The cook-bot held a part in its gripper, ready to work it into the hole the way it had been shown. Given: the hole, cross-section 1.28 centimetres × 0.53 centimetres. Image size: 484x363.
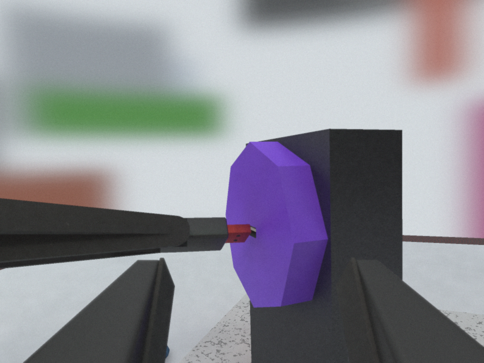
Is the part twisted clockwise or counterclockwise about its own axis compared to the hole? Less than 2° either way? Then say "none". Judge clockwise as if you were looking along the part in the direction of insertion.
counterclockwise

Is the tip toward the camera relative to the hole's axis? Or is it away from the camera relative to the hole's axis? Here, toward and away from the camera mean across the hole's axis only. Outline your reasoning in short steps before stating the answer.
Tip at [247, 233], hole at [250, 230]
Gap along the axis ≈ 3.3 mm
Pushed straight in, it lands at [253, 232]
Its miss has a component of 2.5 px toward the camera
Scale that way ≈ 0.76 px/mm
Offset = 2.5 / 0.76 = 3.3 mm
=> toward

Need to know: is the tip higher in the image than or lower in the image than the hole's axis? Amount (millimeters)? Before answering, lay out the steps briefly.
Tip at [247, 233], hole at [250, 230]
Gap along the axis ≈ 3.3 mm
Pushed straight in, it lands at [253, 232]
Its miss has a component of 2.2 px down in the image
Scale that way ≈ 2.04 px/mm
Offset = 2.2 / 2.04 = 1.1 mm
=> lower, 1.1 mm

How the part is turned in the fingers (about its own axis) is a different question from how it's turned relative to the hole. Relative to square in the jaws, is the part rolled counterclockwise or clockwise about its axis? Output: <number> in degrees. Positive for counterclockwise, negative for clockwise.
16

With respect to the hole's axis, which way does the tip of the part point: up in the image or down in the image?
down

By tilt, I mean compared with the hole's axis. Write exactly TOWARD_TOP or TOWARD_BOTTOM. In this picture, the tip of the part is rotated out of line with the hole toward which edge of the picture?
TOWARD_BOTTOM
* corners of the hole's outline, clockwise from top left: [246, 223], [255, 227], [256, 238], [246, 233]
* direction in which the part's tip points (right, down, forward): [0.95, 0.02, 0.30]
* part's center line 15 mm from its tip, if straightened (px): [217, 236]
